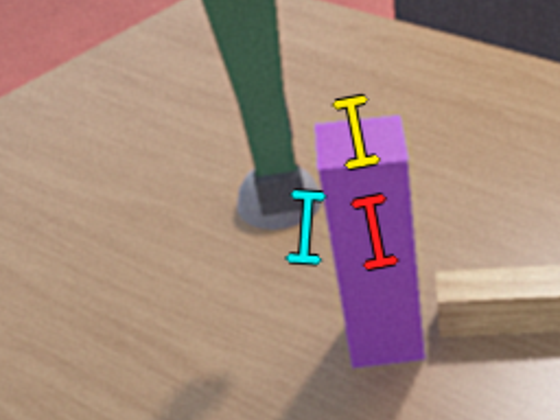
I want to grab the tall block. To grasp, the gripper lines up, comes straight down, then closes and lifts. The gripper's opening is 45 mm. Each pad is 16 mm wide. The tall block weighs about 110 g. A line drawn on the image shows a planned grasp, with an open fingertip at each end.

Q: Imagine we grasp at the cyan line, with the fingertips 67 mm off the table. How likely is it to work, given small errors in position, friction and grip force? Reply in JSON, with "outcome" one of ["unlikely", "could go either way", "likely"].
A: {"outcome": "unlikely"}
